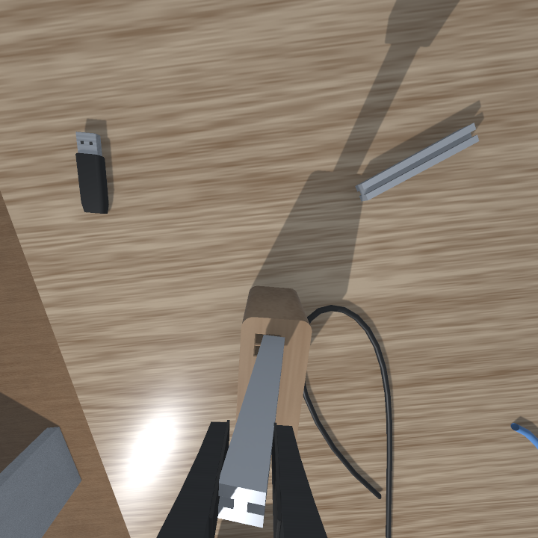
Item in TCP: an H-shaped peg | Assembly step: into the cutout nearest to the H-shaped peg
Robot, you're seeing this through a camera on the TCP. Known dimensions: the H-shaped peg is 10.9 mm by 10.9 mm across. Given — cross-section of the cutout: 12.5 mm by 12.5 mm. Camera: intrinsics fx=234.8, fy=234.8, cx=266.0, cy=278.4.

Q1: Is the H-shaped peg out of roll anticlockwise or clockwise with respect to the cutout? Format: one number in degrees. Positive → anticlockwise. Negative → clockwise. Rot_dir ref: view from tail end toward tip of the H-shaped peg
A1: 1
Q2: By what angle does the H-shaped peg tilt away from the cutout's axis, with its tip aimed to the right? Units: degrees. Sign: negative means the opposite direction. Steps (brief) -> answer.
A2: Tip at (273, 345)
50 mm back along its center line: (256, 428)
If it were straight, that would be at (278, 431)
The difference has a component of 22.0 px to the left
At about 3.22 px/mm, that's 22.0 / 3.22 = 6.8 mm
Its tail end leans asin(6.8 / 50) = 8° that way, so its tip points to the right
Final answer: 8
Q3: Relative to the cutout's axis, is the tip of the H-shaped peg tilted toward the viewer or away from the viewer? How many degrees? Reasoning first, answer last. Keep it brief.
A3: Tip at (273, 345)
50 mm back along its center line: (256, 428)
If it were straight, that would be at (278, 431)
The difference has a component of 2.5 px toward the viewer
At about 2.58 px/mm, that's 2.5 / 2.58 = 1.0 mm
Its tail end leans asin(1.0 / 50) = 1° that way, so its tip points away from the viewer
Final answer: Away, 1 deg
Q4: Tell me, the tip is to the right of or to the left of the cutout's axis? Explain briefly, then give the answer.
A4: Tip at (273, 345), cutout at (267, 345)
Gap along the axis ≈ 2.4 mm
Pushed straight in, it lands at (273, 343)
Its miss has a component of 6.3 px to the right
Scale that way ≈ 1.9 px/mm
Offset = 6.3 / 1.9 = 3.3 mm
Final answer: Right
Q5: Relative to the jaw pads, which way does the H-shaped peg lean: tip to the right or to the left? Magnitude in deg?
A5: Right, 8 deg
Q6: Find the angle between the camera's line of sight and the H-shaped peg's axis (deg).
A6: 30 deg
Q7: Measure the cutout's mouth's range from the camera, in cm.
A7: 12.9 cm
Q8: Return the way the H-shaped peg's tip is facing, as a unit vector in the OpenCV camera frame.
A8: [0.13, -0.24, 0.96]
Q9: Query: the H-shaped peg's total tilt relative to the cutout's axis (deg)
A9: 8 deg
